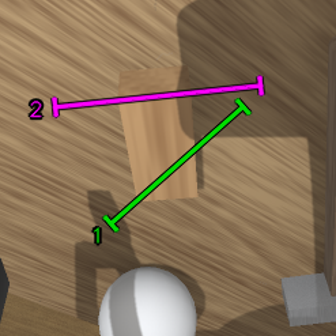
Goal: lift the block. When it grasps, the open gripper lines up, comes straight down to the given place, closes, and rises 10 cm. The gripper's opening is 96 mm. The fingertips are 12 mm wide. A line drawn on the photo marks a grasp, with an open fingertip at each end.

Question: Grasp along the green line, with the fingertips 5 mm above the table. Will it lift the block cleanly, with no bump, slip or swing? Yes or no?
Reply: No
